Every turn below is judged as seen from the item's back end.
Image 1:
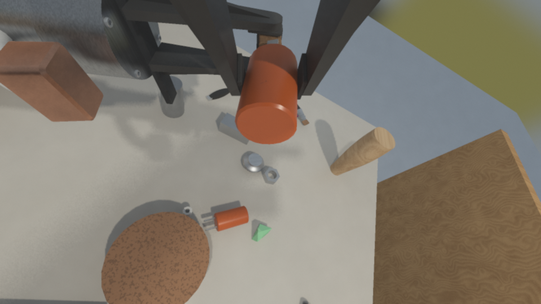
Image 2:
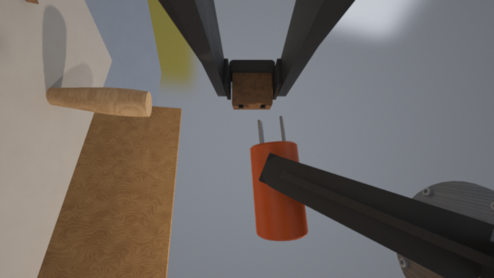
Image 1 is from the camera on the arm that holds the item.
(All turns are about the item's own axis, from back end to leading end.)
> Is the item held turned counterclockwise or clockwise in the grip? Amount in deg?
counterclockwise, 13 degrees
